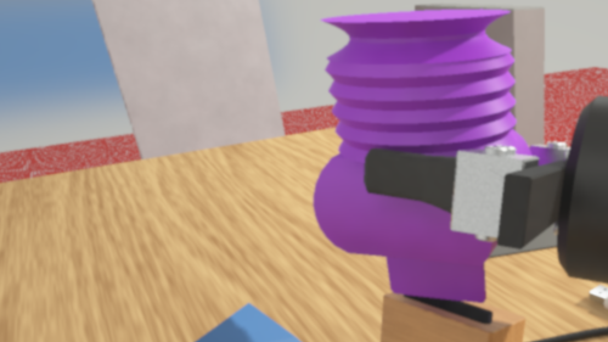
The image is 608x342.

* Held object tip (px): (442, 291)
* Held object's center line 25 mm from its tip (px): (436, 228)
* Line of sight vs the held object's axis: 61.5 degrees
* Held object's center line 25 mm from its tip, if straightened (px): (448, 224)
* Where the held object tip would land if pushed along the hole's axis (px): (441, 302)
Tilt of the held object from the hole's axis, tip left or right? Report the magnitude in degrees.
9.3 degrees right
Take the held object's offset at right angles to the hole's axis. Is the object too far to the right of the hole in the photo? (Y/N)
N
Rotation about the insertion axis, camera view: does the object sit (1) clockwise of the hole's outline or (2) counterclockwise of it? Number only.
2
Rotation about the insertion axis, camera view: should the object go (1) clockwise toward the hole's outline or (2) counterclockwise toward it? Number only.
1
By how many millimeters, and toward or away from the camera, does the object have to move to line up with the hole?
2 mm toward the camera.
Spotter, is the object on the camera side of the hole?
No
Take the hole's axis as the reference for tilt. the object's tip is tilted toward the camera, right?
no
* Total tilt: 14.8 degrees
